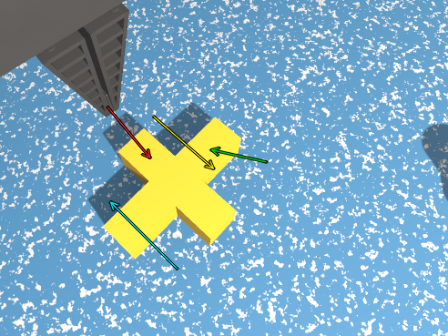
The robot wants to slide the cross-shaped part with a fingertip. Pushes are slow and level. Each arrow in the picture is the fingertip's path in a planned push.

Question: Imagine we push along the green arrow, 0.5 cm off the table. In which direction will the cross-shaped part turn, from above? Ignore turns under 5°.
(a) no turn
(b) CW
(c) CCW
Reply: c
